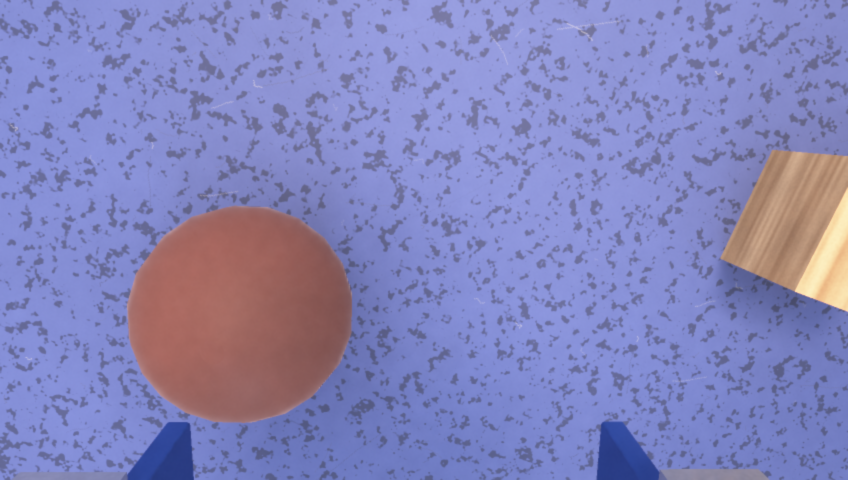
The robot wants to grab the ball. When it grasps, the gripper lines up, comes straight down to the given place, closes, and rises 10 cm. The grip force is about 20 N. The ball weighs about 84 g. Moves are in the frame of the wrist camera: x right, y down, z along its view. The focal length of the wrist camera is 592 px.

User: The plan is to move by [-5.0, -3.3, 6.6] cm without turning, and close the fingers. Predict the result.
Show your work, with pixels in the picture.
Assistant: Open fingertips: [108, 266] and [357, 268]
Their height above the table: 3.7 cm
Way in: clear.
The fingers overlap it by 2.6 cm from their tips.
Width at the pads: 6.1 cm
Once gripped, the pads press on it about 20° from head-on.
Weight: about 84 g
Center of mass: [246, 312], 1.5 cm horizontally from the middle of where it's gripped
The pads can hold that.
Answer: It's held firmly, and lifts cleanly.

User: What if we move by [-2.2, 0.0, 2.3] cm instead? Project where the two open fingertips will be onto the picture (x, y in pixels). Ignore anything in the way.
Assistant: [134, 430] and [463, 429]
